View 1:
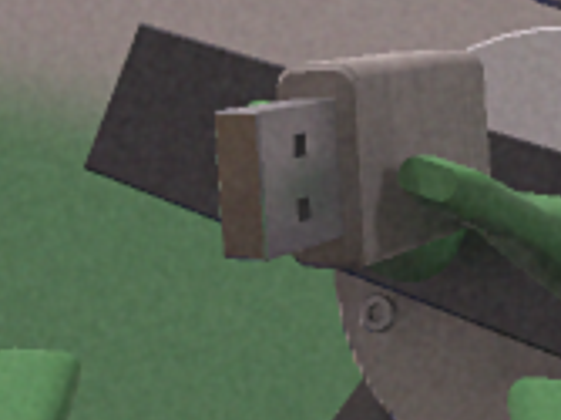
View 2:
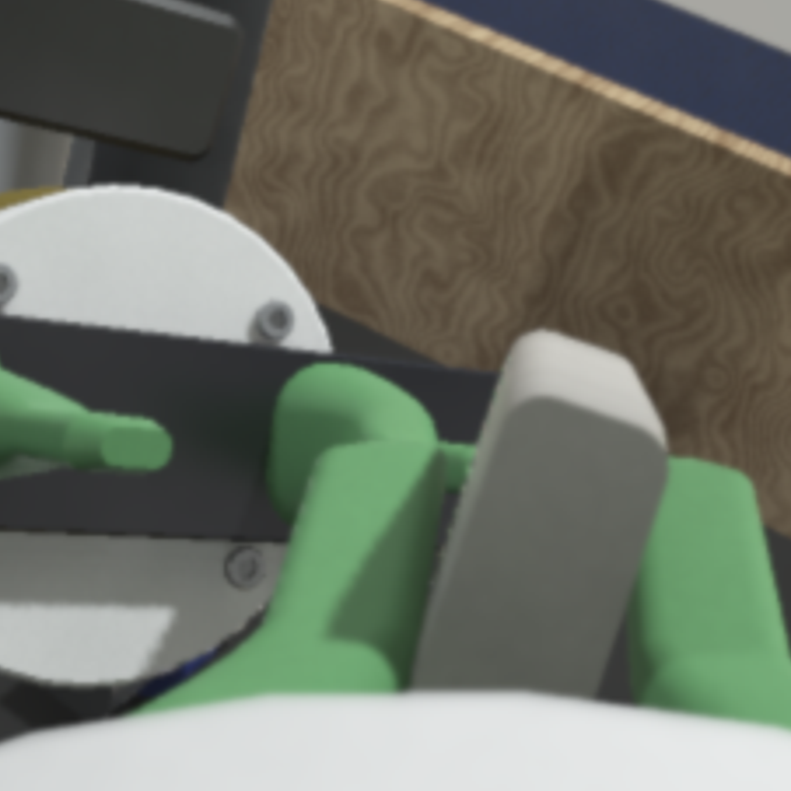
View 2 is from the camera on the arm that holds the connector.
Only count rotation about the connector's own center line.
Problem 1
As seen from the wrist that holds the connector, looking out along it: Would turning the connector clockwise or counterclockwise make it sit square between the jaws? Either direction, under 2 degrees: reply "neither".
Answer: Counterclockwise
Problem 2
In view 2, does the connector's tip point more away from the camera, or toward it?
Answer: Away
